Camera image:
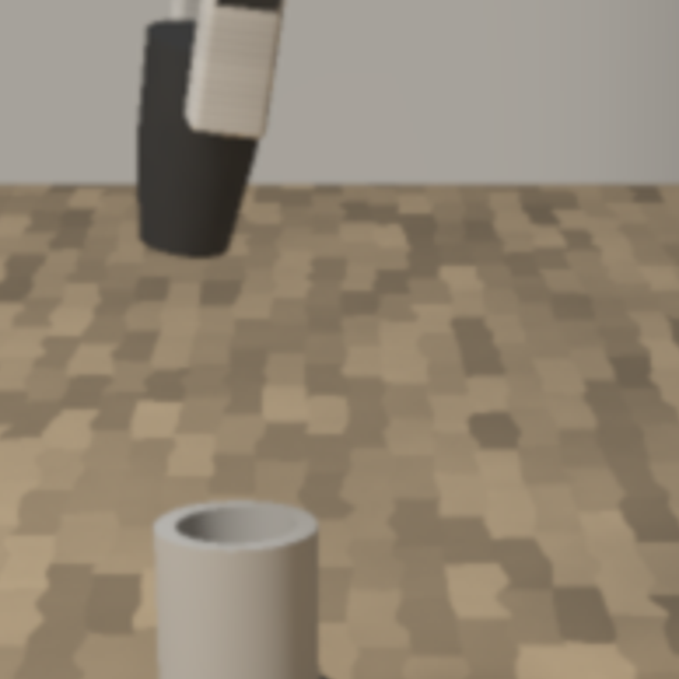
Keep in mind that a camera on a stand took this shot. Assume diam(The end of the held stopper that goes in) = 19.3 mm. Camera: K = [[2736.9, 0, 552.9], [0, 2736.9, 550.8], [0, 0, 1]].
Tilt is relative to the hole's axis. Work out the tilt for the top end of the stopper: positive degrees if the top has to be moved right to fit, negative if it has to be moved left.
-8.8°
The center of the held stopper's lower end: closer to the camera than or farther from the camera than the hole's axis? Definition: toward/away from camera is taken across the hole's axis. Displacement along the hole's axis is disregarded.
farther
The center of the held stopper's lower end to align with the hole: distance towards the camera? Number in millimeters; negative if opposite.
16.1
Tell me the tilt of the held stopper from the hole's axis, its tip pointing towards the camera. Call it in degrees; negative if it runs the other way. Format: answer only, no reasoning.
-7.2
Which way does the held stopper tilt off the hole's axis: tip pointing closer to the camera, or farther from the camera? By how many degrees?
farther, 7.2°
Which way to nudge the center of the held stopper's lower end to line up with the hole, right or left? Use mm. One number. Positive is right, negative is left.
7.3
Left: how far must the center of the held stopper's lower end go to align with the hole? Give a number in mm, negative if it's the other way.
-7.3
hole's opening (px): (236, 525)
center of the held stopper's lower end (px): (183, 242)
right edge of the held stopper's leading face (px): (229, 248)
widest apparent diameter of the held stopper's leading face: 92 px
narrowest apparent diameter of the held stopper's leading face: 29 px
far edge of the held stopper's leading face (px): (184, 227)
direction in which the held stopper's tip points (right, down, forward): [-0.18, 0.90, 0.40]
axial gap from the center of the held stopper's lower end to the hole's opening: 43.0 mm
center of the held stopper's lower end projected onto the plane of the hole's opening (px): (190, 496)
